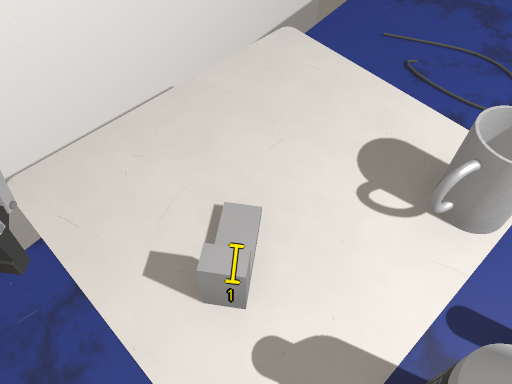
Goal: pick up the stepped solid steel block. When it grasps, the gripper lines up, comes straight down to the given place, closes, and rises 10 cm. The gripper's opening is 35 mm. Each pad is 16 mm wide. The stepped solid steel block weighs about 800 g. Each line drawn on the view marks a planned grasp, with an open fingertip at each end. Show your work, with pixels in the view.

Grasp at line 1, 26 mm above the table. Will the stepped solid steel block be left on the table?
Open fingertips: (232, 281) and (236, 245)
Way in: a finger hits the stepped solid steel block at (240, 261).
Answer: Yes.
